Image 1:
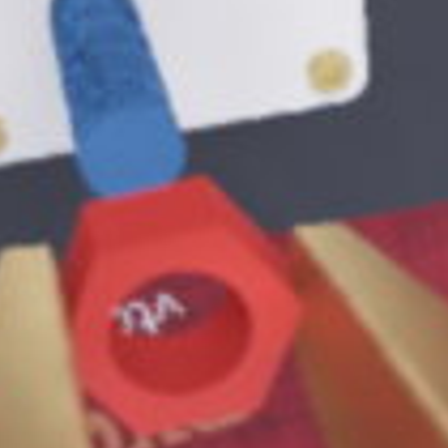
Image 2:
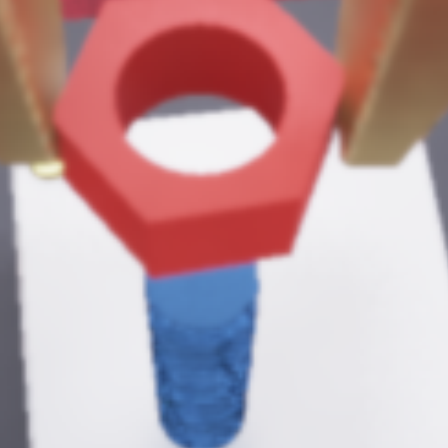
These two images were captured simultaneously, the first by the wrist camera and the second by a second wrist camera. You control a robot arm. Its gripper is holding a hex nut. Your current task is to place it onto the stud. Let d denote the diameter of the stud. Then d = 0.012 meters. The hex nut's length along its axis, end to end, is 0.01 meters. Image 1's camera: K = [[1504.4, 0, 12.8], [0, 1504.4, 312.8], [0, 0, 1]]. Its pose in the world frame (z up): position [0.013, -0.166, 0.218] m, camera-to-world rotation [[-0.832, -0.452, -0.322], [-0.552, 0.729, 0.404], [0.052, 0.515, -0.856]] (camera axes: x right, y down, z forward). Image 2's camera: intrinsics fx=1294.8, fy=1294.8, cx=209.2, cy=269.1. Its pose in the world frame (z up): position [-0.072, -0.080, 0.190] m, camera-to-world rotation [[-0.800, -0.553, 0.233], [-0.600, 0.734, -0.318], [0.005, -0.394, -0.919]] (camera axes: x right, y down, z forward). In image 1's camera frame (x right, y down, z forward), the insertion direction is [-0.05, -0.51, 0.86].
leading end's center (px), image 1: (163, 279)
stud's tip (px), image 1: (132, 156)
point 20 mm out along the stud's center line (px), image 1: (157, 245)
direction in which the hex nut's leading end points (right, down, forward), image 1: [-0.06, -0.50, 0.87]
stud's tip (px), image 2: (201, 275)
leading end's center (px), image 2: (200, 162)
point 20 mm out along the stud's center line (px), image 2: (201, 183)
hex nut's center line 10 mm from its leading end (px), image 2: (200, 96)
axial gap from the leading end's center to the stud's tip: 25.2 mm
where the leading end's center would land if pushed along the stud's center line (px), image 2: (200, 282)
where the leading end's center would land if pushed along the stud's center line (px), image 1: (131, 163)
